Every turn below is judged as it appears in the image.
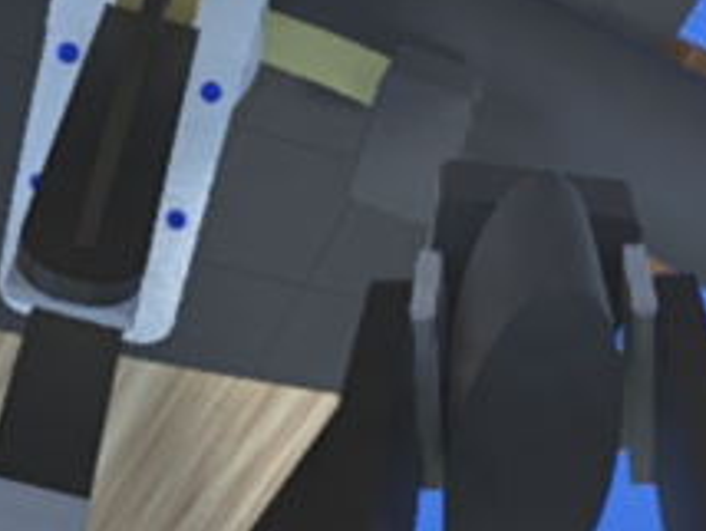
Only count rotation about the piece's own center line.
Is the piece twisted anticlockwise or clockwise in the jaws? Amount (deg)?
11° clockwise
